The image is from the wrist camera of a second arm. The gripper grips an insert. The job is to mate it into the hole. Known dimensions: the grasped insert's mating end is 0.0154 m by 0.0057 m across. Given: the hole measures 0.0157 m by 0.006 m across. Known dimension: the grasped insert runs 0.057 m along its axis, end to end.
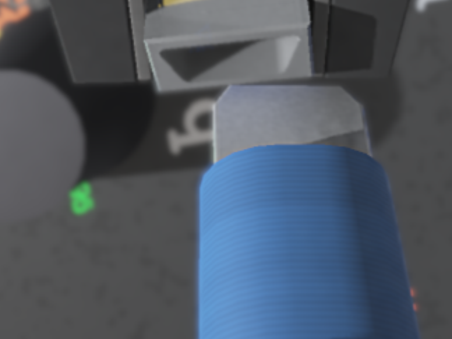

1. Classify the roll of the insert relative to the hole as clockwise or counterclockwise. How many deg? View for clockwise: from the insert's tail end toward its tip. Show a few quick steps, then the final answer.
Across its tip, its midline runs from (227, 98) to (340, 99)
Matched to the hole, that would run from (228, 104) to (341, 93)
So it's rolled about 9° clockwise
Answer: clockwise, 9°

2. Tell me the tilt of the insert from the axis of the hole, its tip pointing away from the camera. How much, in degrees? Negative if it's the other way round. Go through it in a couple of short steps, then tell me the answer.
Tip at (284, 98)
20 mm back along its center line: (301, 277)
If it were straight, that would be at (301, 272)
The difference has a component of 5.1 px farther from the camera
At about 5.85 px/mm, that's 5.1 / 5.85 = 0.9 mm
Its tail end leans asin(0.9 / 20) = 3° that way, so its tip points closer to the camera
Answer: -3

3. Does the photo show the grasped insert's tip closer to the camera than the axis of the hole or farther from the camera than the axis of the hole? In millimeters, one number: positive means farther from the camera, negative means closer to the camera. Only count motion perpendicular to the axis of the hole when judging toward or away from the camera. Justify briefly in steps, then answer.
Tip at (284, 98), hole at (231, 60)
Gap along the axis ≈ 6.7 mm
Pushed straight in, it lands at (280, 53)
Its miss has a component of 4.2 px closer to the camera
Scale that way ≈ 6.18 px/mm
Offset = 4.2 / 6.18 = 0.7 mm
Answer: -0.7
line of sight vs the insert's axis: 52°
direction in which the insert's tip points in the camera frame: [0.00, -0.70, 0.72]
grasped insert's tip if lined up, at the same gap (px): (232, 105)
